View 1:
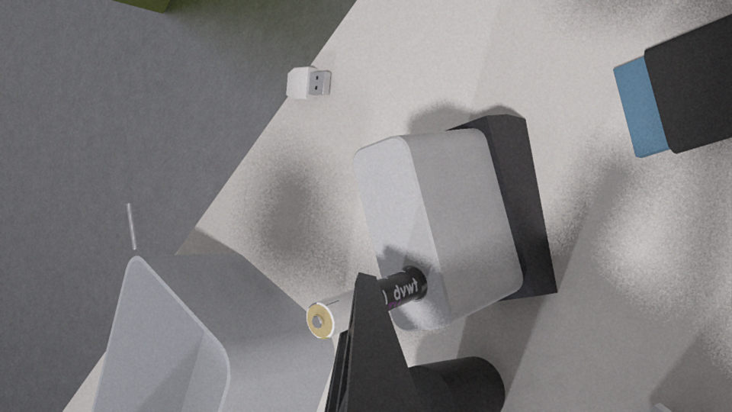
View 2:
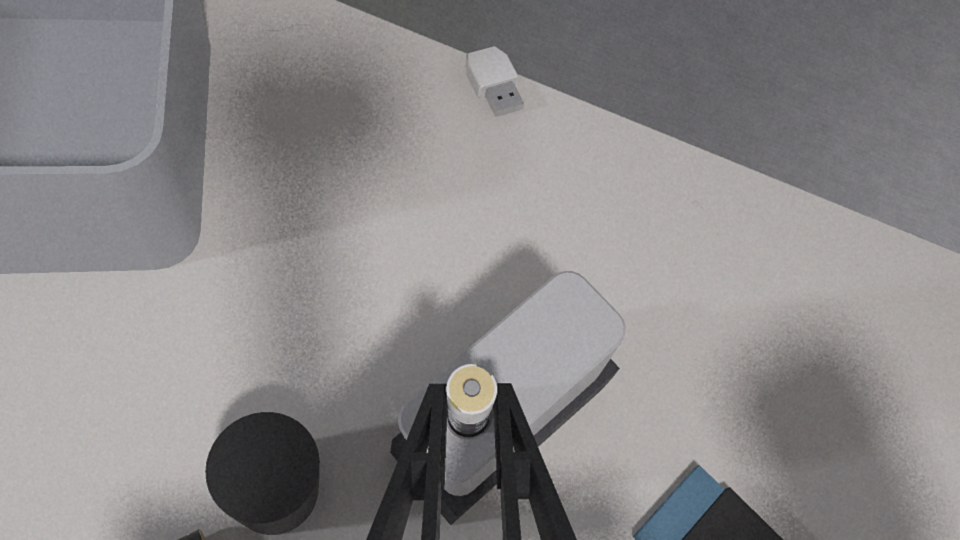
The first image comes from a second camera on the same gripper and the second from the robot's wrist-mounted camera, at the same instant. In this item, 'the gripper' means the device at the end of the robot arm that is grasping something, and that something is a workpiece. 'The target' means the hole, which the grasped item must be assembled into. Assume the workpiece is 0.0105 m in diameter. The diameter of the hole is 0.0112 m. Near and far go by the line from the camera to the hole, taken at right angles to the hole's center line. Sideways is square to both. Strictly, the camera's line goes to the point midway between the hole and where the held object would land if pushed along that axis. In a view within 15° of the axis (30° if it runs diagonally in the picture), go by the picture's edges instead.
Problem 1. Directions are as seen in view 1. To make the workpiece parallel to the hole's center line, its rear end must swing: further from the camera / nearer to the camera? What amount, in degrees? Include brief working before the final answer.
Tip at [409, 284]
30 mm back along its center line: [351, 308]
If it were straight, that would be at [348, 308]
The difference has a component of 3.1 px nearer to the camera
At about 2.36 px/mm, that's 3.1 / 2.36 = 1.3 mm
Its rear end leans asin(1.3 / 30) = 2° that way, so its tip points further from the camera
Answer: 2° further
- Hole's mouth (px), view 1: [412, 283]
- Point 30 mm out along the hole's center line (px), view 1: [351, 307]
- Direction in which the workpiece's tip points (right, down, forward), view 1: [0.62, -0.14, 0.77]
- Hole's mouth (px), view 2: [468, 415]
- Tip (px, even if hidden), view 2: [468, 413]
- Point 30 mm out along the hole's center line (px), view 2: [467, 395]
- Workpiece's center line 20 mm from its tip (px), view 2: [469, 403]
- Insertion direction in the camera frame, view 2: [0.00, 0.32, 0.95]
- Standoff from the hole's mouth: 1.5 mm
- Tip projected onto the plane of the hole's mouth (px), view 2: [468, 414]
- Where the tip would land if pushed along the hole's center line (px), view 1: [412, 283]
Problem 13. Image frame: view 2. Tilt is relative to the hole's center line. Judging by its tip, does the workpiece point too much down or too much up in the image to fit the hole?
up
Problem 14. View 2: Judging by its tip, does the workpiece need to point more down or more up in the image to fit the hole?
down
